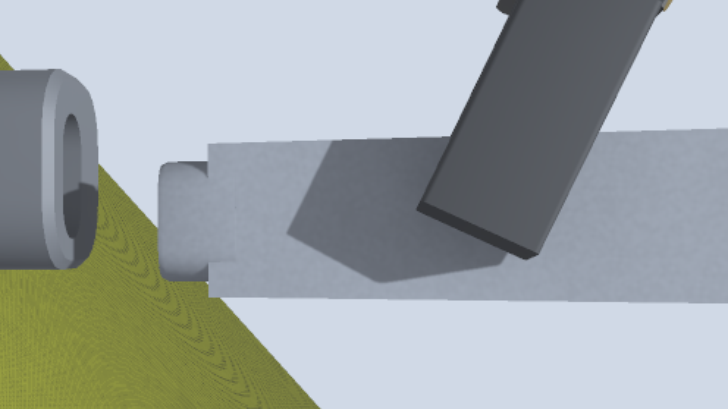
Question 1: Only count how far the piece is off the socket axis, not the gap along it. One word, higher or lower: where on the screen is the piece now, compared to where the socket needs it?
lower
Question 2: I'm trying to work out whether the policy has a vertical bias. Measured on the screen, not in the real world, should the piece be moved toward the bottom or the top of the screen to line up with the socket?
Top
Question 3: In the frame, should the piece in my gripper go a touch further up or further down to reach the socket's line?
up
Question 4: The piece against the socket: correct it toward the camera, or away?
away
